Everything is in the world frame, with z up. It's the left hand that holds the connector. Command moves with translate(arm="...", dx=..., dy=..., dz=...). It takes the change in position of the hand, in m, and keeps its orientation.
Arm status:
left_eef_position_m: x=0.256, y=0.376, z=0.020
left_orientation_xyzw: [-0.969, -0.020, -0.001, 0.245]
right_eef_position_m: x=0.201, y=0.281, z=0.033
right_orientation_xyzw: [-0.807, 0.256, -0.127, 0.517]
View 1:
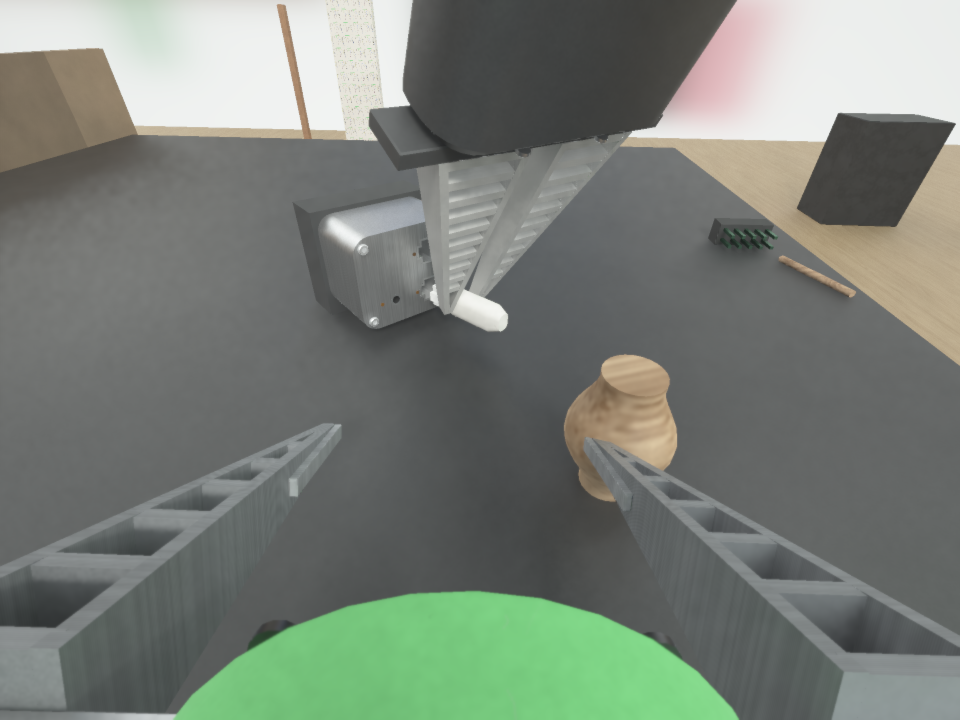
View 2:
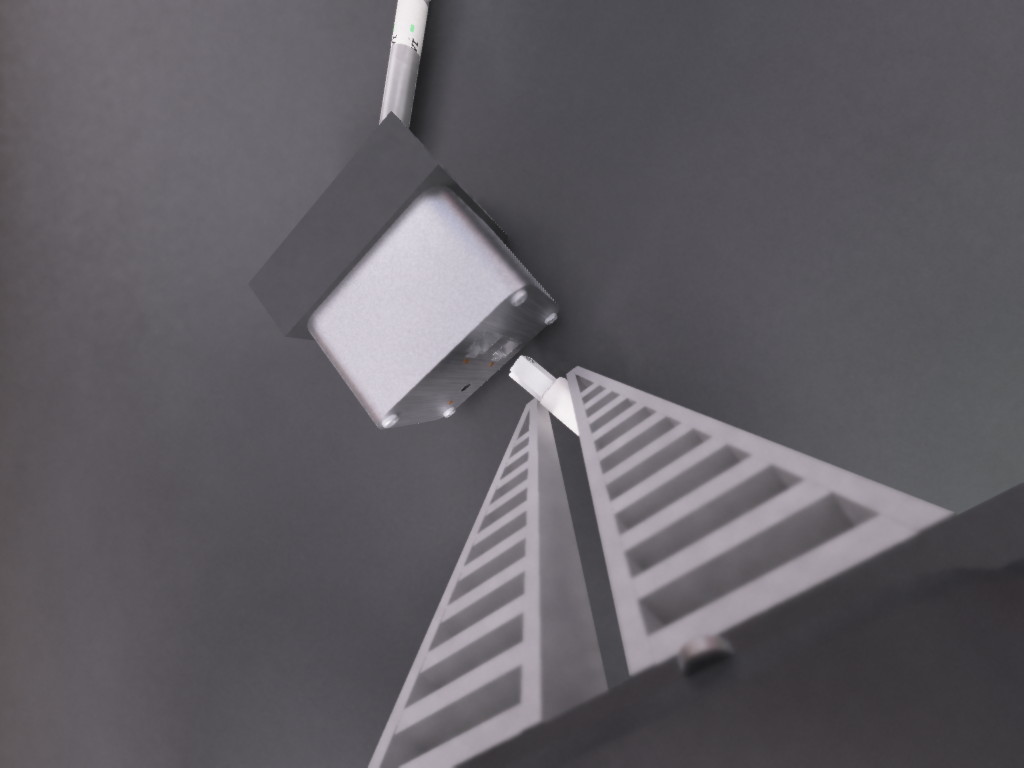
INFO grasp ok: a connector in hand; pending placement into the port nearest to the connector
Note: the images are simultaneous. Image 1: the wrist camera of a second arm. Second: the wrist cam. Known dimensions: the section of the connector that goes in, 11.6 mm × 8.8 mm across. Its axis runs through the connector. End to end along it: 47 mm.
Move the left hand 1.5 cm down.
translate(arm="left", dx=0.000, dy=0.000, dz=-0.015)
